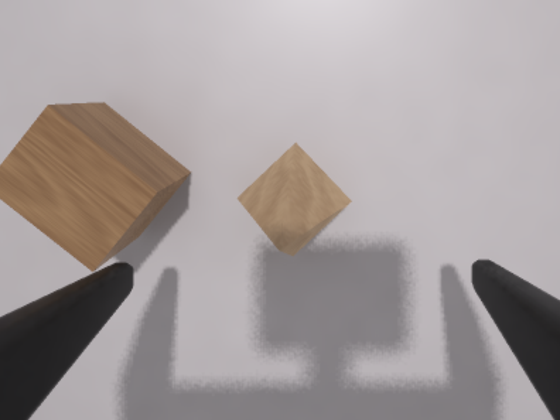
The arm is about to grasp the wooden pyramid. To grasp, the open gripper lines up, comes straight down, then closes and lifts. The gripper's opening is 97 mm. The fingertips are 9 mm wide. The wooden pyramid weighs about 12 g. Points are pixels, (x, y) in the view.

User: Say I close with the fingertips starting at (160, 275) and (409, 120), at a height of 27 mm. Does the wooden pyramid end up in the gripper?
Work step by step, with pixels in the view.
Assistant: Way in: clear.
The fingers overlap it by 28 mm from their tips.
Width at the pads: 17 mm
Once gripped, the pads press on it about 15° from head-on.
Weight: about 12 g
Center of mass: (291, 209), 5 mm horizontally from the middle of where it's gripped
The pads can hold that.
Answer: Yes.
